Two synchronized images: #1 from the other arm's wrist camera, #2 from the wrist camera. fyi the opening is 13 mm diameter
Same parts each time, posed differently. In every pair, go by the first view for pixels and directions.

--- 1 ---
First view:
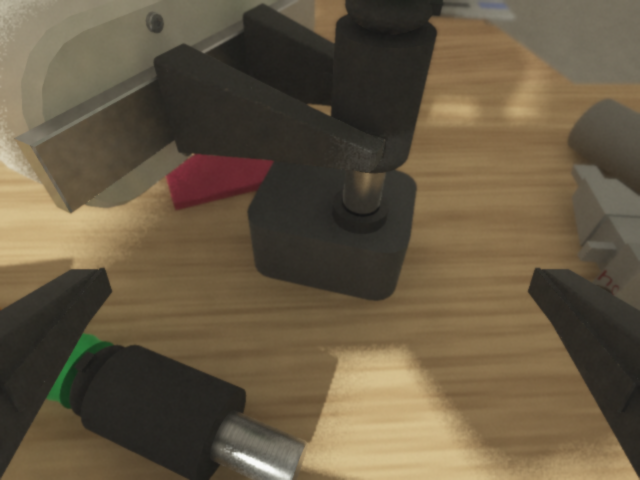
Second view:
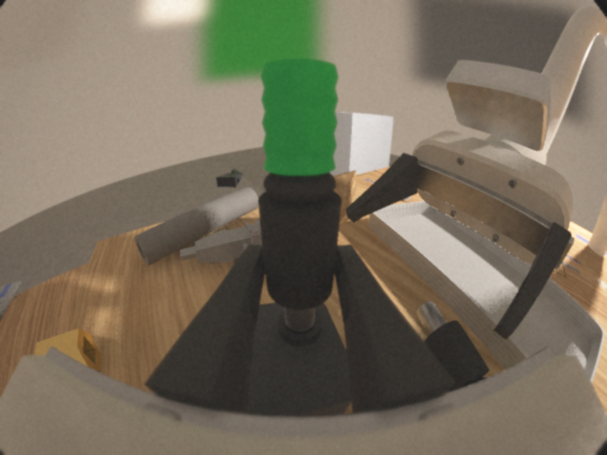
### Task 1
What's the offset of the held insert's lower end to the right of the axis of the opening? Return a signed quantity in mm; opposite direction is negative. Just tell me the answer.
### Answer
0
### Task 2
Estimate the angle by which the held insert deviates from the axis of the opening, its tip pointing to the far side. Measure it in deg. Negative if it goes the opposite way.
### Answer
0
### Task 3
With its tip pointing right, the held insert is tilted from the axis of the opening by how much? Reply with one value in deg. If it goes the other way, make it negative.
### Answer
0
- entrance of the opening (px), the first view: (361, 203)

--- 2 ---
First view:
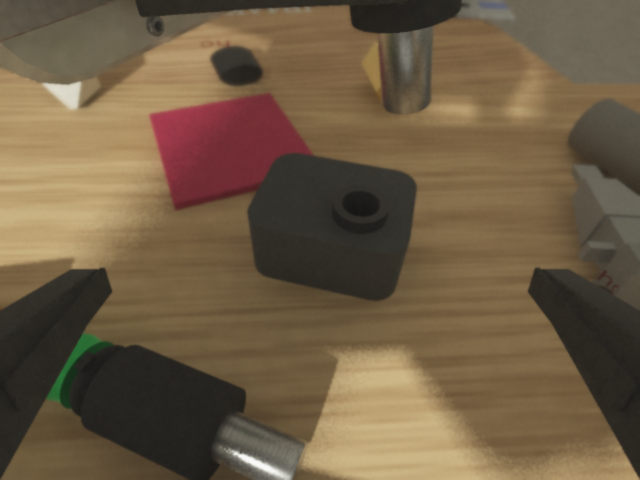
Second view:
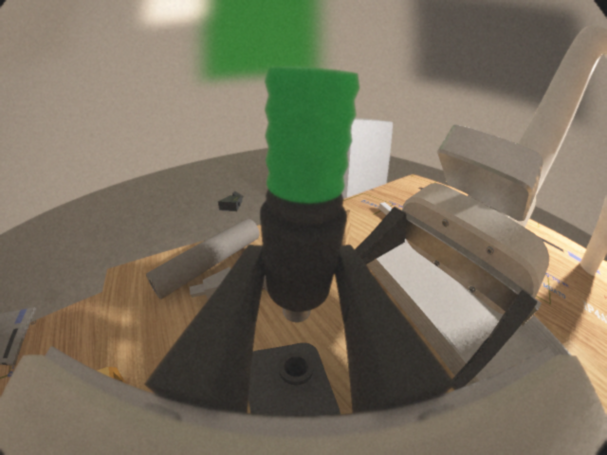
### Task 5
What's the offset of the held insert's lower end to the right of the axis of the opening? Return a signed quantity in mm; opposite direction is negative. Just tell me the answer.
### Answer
8
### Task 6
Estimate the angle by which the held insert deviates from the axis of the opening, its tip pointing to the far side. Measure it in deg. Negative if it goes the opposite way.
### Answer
-1
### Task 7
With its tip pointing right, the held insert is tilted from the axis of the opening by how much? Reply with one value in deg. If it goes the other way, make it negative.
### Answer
12
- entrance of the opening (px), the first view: (361, 203)

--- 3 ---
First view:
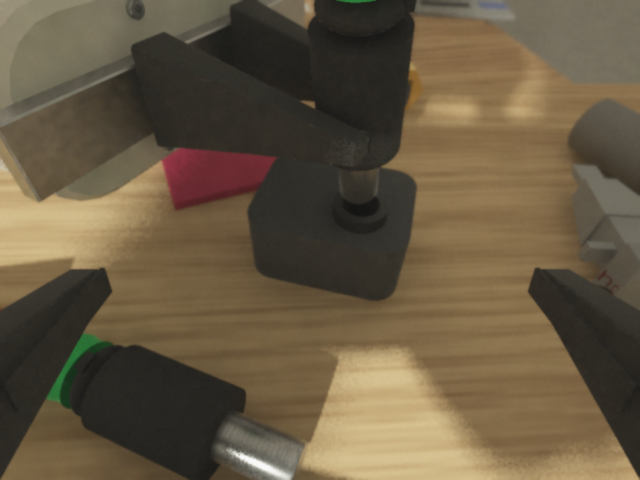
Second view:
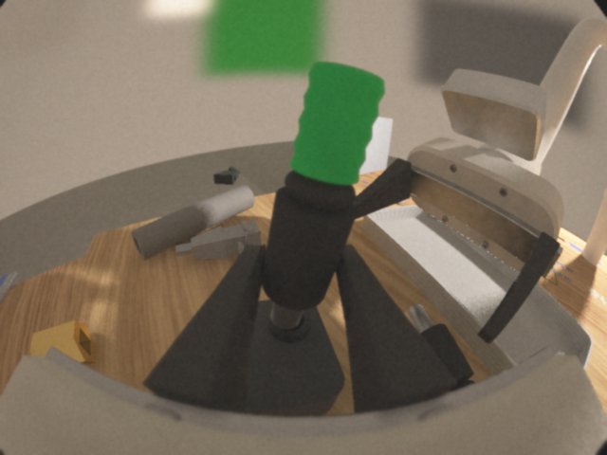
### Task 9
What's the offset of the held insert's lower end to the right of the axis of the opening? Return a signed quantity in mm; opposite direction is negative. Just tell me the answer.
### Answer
-1
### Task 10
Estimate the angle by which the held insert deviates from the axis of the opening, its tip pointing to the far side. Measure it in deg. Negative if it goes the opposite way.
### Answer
9
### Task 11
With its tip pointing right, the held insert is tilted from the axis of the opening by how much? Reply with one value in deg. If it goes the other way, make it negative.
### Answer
5
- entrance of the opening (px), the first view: (361, 203)

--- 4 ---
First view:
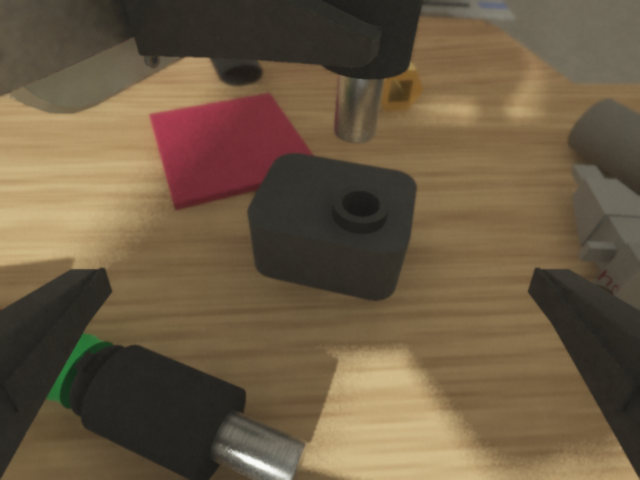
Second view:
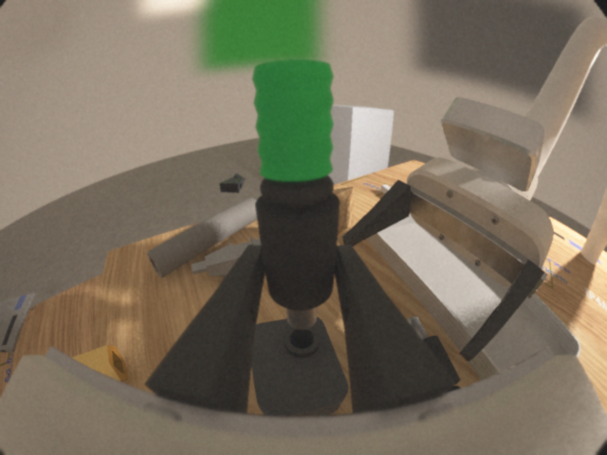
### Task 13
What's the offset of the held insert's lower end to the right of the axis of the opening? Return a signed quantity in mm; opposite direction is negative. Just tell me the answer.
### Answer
-5
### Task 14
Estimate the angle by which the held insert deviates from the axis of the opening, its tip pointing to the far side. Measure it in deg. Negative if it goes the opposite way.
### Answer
-2
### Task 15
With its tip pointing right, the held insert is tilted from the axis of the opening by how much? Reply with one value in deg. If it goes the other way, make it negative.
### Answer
0
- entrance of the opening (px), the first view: (361, 203)
